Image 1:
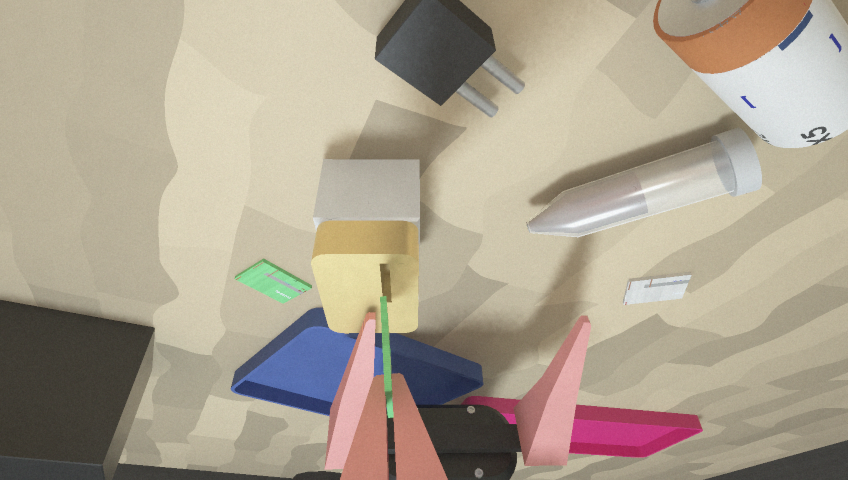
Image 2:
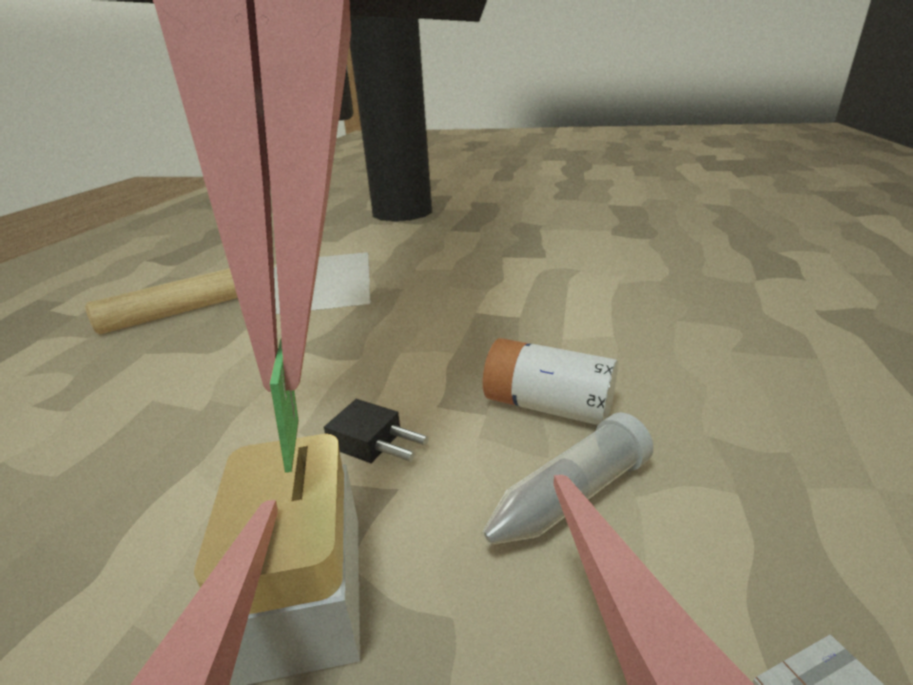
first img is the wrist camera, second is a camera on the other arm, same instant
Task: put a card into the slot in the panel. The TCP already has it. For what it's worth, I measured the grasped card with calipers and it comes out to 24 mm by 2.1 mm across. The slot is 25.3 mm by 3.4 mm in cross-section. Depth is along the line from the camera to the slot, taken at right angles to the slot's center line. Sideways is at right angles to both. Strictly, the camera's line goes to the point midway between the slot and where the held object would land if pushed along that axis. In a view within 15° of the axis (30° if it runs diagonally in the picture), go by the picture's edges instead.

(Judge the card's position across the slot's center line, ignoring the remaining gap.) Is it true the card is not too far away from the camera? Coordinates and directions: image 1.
No
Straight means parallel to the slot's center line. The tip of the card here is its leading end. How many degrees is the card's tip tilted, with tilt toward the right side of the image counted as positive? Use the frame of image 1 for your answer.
-5°
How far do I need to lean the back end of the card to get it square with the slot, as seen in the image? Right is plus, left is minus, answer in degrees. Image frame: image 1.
-5°
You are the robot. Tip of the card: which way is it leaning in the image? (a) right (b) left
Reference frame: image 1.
b
